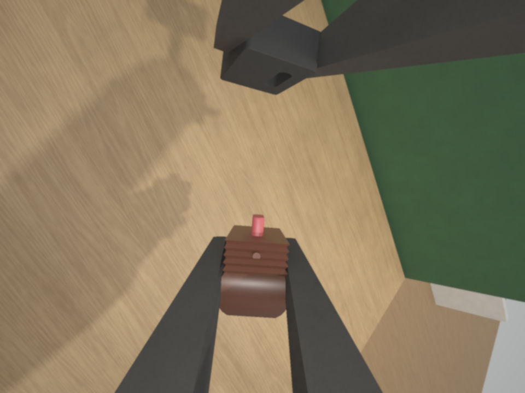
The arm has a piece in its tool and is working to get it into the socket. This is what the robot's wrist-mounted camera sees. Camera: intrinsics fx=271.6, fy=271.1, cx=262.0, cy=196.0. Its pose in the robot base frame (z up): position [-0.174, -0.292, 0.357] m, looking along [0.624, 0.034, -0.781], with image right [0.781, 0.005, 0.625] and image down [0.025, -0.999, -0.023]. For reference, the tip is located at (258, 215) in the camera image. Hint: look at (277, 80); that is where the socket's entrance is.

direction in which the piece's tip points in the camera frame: [0.07, -1.00, -0.02]
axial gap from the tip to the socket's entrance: 64 mm
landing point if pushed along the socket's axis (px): (274, 87)
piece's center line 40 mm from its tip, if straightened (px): (248, 293)

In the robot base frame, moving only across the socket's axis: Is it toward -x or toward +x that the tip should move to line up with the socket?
-x

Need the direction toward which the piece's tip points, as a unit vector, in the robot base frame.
[0.02, 1.00, 0.08]

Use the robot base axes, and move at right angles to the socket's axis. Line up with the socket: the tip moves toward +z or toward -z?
+z

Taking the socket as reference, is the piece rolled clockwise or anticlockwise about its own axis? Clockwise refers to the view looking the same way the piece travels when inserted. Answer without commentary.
anticlockwise

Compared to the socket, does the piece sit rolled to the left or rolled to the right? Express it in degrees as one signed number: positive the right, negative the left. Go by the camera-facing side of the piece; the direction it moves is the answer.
-23

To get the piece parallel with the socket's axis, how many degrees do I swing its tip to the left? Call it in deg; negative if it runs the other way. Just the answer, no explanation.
-3

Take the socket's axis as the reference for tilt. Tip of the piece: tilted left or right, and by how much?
Left by 3°

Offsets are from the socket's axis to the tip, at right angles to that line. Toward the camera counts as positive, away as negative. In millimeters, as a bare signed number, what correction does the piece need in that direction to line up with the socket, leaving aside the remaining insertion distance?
9

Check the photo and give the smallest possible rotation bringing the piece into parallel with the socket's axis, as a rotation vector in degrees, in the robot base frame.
[3, 0, -2]

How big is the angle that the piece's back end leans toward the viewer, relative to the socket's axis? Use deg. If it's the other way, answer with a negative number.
1

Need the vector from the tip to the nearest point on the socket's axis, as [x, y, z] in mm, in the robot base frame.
[-5.0, -0.8, 7.8]
